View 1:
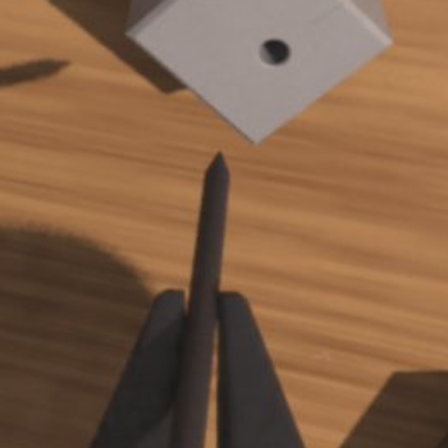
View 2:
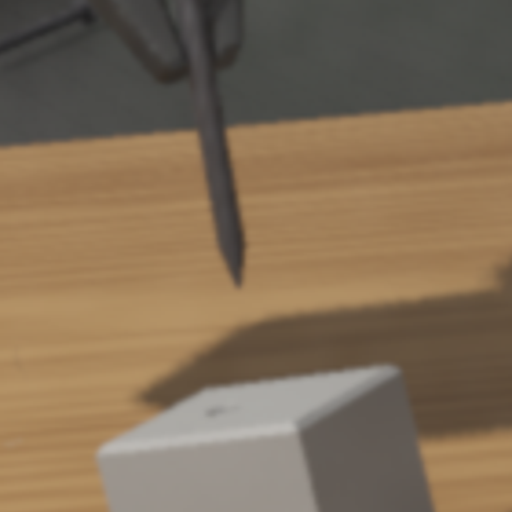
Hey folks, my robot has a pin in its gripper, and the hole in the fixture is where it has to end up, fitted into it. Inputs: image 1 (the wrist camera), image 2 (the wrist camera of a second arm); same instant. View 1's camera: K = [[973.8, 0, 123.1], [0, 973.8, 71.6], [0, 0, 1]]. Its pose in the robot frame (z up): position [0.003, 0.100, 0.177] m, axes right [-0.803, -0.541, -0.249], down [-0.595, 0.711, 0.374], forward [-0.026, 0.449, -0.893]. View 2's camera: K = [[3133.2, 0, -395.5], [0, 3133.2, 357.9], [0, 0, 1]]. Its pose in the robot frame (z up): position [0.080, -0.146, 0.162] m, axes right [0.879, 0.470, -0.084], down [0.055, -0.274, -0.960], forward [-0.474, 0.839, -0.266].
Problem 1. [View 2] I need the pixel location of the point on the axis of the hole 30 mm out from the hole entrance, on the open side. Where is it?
(151, 114)
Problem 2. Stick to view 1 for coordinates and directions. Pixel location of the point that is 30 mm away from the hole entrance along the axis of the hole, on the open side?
(289, 222)
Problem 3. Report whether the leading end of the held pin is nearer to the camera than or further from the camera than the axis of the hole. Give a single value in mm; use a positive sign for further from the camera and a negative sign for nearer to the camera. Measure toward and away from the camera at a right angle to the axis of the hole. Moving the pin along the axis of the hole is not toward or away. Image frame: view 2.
+8.5
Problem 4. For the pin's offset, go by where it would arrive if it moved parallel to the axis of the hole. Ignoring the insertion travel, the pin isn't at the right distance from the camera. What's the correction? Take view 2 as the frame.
Bring it closer to the camera.
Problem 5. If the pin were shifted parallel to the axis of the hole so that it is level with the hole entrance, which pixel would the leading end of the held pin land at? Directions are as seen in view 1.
(219, 103)
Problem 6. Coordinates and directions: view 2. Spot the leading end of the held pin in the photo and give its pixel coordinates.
(239, 289)
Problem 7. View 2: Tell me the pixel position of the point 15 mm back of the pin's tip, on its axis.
(213, 142)
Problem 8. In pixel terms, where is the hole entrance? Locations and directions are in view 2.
(224, 408)
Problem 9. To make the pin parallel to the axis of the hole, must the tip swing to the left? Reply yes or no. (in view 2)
no
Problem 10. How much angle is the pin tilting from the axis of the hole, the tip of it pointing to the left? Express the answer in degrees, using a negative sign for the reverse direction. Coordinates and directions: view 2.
+4
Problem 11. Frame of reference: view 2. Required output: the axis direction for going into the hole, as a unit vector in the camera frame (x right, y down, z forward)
[0.26, 0.96, 0.11]
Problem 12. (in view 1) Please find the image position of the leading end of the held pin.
(219, 152)
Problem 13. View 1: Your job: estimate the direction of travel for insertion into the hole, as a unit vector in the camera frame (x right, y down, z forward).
[0.08, -0.53, 0.84]
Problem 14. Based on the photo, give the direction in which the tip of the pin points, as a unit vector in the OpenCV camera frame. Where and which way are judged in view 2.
[0.19, 0.97, 0.11]
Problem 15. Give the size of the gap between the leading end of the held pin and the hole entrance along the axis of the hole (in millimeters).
10.0
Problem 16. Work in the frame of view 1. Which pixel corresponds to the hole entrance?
(273, 53)
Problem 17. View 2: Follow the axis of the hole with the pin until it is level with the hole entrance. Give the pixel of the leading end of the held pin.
(263, 384)
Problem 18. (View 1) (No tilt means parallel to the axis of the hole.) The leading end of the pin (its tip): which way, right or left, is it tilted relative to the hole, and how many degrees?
Right, 4°
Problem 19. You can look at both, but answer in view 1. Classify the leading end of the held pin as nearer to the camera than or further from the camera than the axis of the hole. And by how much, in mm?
6.8 mm further
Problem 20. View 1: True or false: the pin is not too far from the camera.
False
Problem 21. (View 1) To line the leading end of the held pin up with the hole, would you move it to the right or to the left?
right
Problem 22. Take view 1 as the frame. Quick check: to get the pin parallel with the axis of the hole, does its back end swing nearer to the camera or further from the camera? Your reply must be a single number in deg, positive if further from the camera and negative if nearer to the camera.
+1
